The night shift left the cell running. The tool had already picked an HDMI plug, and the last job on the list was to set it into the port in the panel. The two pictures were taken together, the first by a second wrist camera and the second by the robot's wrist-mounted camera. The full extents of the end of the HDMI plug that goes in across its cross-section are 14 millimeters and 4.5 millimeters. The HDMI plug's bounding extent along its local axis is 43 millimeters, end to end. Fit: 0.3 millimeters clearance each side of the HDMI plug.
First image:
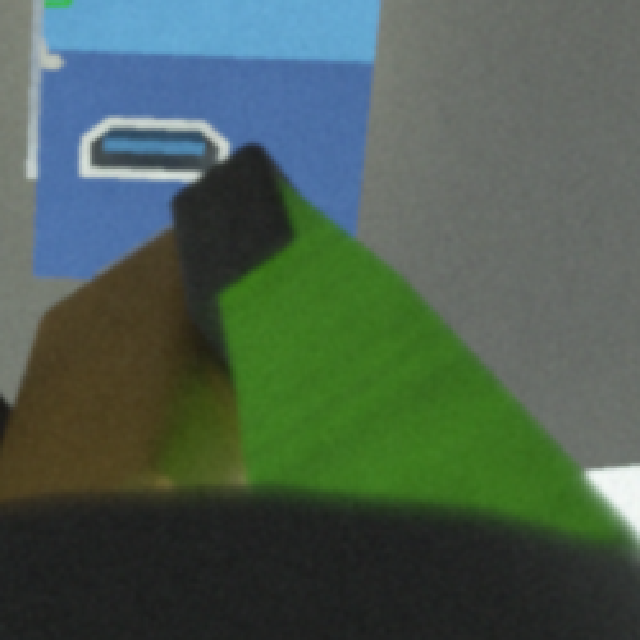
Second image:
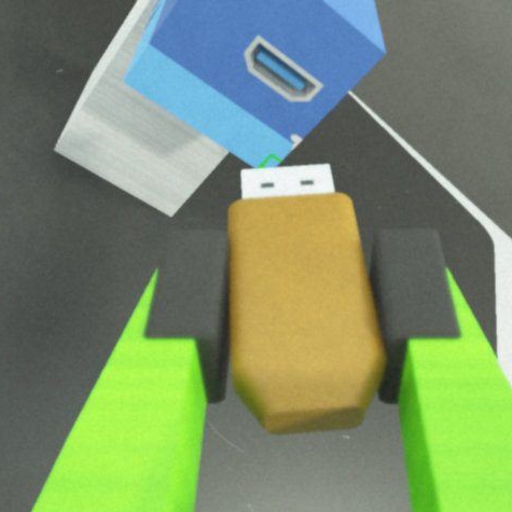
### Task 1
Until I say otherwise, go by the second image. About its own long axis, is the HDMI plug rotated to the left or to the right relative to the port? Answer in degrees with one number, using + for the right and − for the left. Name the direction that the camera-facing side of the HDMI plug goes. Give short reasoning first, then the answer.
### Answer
Across its tip, its midline runs from (242, 179) to (328, 174)
Matched to the port, that would run from (250, 157) to (317, 195)
So it's rolled about 40° to the left
Answer: -40
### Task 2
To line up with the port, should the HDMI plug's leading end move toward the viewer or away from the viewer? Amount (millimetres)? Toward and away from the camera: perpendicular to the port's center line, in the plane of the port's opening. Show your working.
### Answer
The second image: tip at (285, 177), port at (280, 73)
The first image: tip at (151, 262), port at (154, 149)
Let g be the gap along the axis, d the offset away from the second image's camera, and s the offset to the right in the second image
s ≈ 1.4 mm
In the second image it looks 16.0 mm out along the axis: 0.46 g + 0.89 d - 0.01 s = 16.0
In the first image it looks 10.0 mm out along the axis: 0.34 g - 0.85 d + 0.4 s = 10.0
Solving: g = 31.7 mm, d = 1.6 mm
Answer: 1.6 mm toward
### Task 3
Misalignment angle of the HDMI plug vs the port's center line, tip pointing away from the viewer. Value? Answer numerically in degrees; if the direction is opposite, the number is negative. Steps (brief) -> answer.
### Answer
If it were straight, the HDMI plug would be seen about 36° from end-on
It's seen about 41° from end-on
Its tail end leans 41 - 36 = 5° away from the viewer, so its tip points toward the viewer
Answer: -5
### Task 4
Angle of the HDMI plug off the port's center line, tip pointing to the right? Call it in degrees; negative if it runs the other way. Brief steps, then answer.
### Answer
Tip at (285, 177)
30 mm back along its center line: (303, 328)
If it were straight, that would be at (282, 318)
The difference has a component of 21.7 px to the right
At about 7.79 px/mm, that's 21.7 / 7.79 = 2.8 mm
Its tail end leans asin(2.8 / 30) = 5° that way, so its tip points to the left
Answer: -5
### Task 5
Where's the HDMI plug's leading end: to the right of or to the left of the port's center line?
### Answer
right
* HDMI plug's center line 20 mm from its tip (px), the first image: (135, 366)
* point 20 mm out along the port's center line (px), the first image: (166, 217)
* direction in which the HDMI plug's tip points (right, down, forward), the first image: [0.10, -0.27, 0.96]
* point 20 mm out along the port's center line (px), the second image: (278, 128)
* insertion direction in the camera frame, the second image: [0.02, -0.69, 0.72]
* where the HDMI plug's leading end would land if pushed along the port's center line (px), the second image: (287, 81)
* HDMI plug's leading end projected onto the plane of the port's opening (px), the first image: (136, 145)
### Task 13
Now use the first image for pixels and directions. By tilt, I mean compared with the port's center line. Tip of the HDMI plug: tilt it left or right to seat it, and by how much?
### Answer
Left by 6°
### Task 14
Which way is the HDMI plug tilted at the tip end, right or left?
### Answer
Right
